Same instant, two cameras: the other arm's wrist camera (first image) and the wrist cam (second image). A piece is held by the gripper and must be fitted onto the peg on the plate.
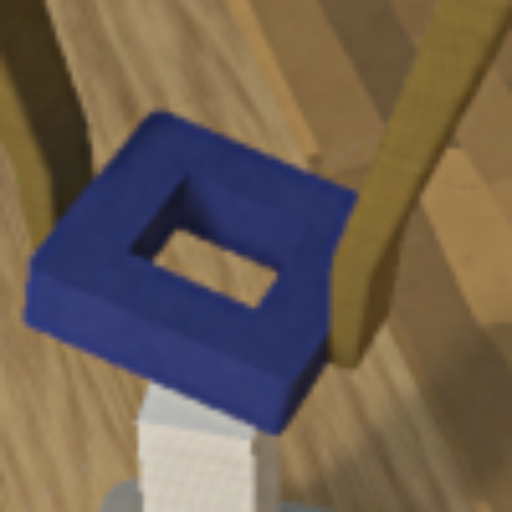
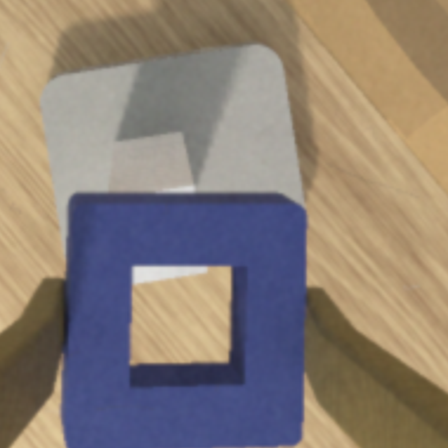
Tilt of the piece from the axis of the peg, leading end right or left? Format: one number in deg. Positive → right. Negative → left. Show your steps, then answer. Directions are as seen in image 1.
Leading end at [209, 295]
10 mm back along its center line: [219, 243]
If it were straight, that would be at [207, 243]
The difference has a component of 11.9 px right
At about 7.19 px/mm, that's 11.9 / 7.19 = 1.7 mm
Its tail end leans asin(1.7 / 10) = 10° that way, so its leading end points left
=> -10
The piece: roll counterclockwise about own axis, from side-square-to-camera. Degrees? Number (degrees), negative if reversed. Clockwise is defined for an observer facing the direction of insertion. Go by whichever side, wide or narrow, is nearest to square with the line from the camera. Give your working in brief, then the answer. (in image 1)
Across its leading end, its midline runs from [84, 240] to [336, 351]
Square to the camera, that would run from [70, 267] to [347, 323]
So it's rolled about 18° clockwise
=> -18
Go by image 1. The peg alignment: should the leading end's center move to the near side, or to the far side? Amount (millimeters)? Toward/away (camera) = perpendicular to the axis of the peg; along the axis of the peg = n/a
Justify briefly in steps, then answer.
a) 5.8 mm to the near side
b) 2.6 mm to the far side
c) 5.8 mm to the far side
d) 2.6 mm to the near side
Image 1: leading end at [209, 295], peg at [208, 388]
Image 2: leading end at [176, 306], peg at [157, 235]
Let g be the gap along the axis, d the offset away from image 1's camera, and s the offset to the right in image 1
s ≈ 0.7 mm
In image 1 it looks 13.3 mm out along the axis: 0.69 g + 0.73 d = 13.3
In image 2 it looks 12.3 mm out along the axis: 0.29 g - 0.89 d - 0.35 s = 12.3
Solving: g = 25.4 mm, d = -5.8 mm
=> c
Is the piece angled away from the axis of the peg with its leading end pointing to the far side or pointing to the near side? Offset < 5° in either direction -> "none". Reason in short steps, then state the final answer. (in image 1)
If it were straight, the piece would be seen about 46° from end-on
It's seen about 46° from end-on
Its tail end leans 46 - 46 = 0°
=> none
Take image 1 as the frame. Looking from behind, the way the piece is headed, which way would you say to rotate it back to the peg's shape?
Counterclockwise.
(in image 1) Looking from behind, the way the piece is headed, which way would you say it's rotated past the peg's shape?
Clockwise.
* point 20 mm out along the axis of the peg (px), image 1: [204, 294]
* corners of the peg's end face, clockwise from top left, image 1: [167, 338], [278, 356], [251, 440], [136, 421]
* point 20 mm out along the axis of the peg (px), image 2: [159, 268]
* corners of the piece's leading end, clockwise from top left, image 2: [68, 191], [288, 192], [283, 419], [59, 426]
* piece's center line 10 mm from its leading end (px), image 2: [188, 324]
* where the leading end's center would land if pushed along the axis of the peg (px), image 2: [172, 260]
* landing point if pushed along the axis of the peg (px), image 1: [214, 416]
